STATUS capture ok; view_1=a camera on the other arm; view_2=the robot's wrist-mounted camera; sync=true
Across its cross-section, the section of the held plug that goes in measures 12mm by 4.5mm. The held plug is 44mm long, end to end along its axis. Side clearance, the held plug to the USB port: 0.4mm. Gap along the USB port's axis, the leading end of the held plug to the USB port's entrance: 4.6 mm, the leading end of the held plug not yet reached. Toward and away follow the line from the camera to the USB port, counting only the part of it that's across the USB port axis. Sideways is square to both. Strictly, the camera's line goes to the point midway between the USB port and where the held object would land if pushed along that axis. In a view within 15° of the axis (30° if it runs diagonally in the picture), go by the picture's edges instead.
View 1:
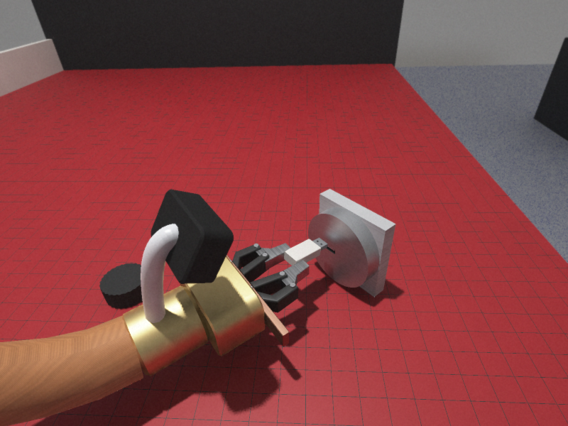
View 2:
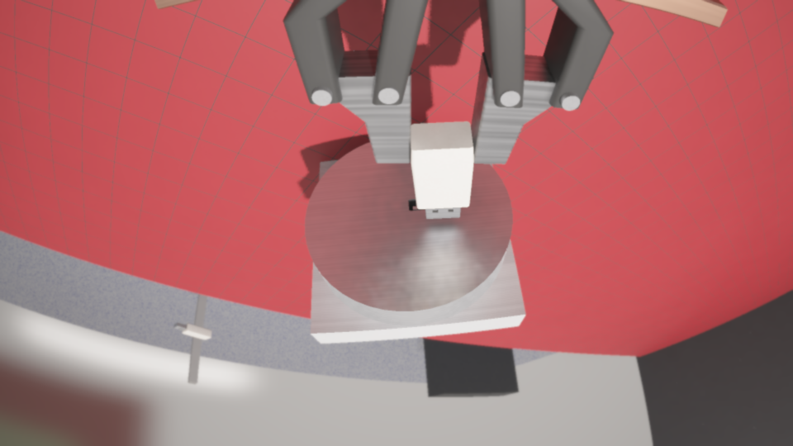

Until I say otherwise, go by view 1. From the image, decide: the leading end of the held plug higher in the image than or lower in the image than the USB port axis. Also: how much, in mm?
higher, 9.3 mm
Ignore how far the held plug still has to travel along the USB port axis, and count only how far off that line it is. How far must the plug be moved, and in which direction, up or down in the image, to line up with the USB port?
9.3 mm down
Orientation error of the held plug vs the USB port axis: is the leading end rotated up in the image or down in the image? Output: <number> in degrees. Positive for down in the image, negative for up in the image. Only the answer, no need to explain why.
2.4
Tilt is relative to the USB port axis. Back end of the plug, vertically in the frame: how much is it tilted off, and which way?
2.4°, up
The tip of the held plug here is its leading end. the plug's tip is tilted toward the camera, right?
no
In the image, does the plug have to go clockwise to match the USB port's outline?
No.
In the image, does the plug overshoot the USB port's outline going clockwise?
Yes.
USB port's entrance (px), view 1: (330,249)
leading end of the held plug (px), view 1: (323,242)
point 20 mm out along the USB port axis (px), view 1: (315,258)
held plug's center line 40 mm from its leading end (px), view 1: (292,258)
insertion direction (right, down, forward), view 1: [0.77, -0.38, 0.51]
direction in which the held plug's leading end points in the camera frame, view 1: [0.76, -0.32, 0.57]
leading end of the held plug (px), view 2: (442,212)
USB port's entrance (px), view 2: (425,203)
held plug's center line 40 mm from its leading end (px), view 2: (441,143)
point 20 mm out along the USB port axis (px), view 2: (423,170)
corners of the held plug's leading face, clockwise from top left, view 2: (425,208), (459,206), (460,217), (426,219)
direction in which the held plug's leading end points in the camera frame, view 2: [0.09, 0.44, 0.89]
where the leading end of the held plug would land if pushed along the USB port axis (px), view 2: (442,219)
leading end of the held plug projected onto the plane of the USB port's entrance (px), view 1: (326,240)
